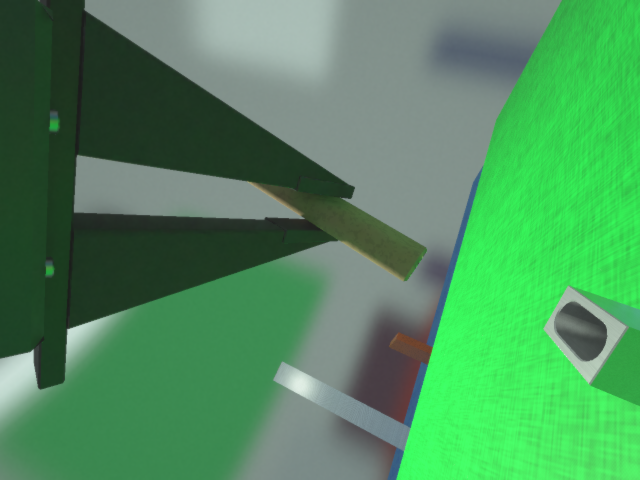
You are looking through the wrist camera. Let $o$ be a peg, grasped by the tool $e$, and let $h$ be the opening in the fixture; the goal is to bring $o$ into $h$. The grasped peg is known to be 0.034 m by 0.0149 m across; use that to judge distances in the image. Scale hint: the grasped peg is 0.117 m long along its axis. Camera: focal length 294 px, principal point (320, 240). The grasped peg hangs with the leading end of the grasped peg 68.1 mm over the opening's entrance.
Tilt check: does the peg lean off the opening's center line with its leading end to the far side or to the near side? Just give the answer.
Near side
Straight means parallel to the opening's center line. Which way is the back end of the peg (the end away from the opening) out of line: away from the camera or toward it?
Away from the camera
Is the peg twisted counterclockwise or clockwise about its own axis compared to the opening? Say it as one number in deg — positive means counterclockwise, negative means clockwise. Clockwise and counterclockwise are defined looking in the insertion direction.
0
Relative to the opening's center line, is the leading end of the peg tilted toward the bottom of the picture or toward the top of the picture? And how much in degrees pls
11° down
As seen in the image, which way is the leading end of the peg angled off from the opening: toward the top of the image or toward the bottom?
bottom
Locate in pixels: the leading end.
(417, 264)
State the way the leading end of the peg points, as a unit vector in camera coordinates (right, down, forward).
[0.79, 0.52, -0.32]
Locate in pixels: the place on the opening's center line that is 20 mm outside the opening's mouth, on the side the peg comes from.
(525, 308)
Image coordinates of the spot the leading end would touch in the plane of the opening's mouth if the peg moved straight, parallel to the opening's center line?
(579, 324)
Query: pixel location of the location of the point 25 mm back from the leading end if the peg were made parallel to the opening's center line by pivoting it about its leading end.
(368, 246)
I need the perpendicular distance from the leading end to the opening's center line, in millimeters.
1.6
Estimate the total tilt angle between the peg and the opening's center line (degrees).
12
